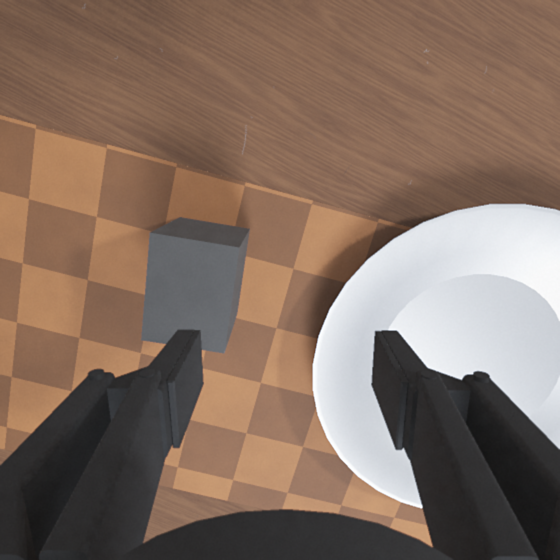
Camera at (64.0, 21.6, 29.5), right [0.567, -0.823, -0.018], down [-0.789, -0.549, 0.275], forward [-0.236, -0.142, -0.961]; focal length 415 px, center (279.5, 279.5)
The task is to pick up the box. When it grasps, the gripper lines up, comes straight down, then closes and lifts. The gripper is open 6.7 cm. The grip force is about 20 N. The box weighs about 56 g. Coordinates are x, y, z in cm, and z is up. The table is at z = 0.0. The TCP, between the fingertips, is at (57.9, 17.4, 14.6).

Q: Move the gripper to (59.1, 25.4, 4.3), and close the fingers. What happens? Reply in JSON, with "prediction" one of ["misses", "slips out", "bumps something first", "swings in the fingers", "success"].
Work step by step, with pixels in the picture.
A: Open fingertips: (133, 194) and (245, 194)
Their height above the table: 4.3 cm
Way in: clear.
Between the pads: nothing. They close 0.7 cm to the side of it.
Answer: {"prediction": "misses"}
